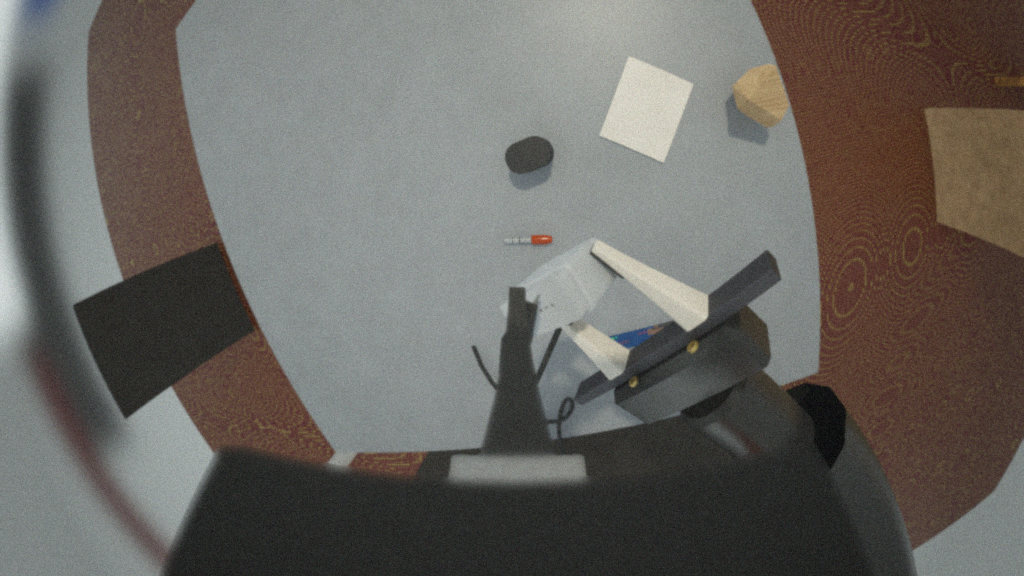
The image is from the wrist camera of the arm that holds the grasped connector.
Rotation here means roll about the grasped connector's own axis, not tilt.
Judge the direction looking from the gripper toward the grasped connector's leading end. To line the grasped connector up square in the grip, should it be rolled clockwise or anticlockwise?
anticlockwise
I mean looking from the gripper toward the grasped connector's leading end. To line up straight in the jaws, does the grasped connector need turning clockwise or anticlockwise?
anticlockwise
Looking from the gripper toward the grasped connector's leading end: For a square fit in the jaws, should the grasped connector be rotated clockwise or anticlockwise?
anticlockwise
